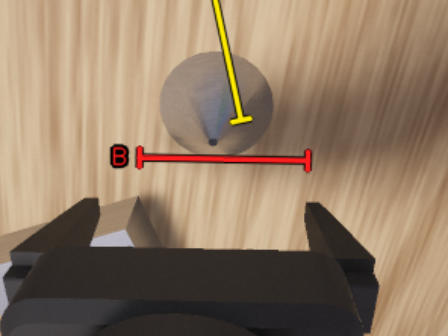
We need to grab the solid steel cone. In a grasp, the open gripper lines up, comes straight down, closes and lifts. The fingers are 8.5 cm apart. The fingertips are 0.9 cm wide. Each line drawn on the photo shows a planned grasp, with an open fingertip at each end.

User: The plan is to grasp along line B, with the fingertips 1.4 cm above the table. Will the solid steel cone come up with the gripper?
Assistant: No.
